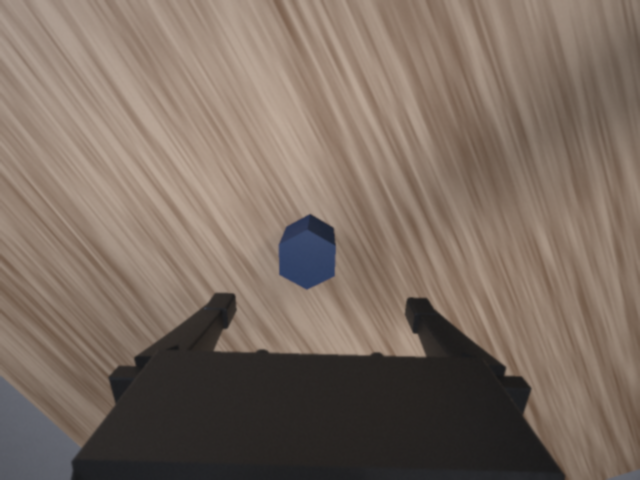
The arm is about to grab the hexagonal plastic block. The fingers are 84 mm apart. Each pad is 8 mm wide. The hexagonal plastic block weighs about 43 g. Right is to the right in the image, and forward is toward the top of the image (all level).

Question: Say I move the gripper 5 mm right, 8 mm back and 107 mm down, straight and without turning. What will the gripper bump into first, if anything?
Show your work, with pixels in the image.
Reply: Path of the gripper's tip: [320, 304] to [328, 245]
Height above the table: 89 mm to -18 mm
After 89 mm, a finger hits the table at [394, 247].
Answer: The table

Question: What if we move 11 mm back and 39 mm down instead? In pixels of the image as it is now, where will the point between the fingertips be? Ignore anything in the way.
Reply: [321, 286]

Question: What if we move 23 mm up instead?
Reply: [320, 333]
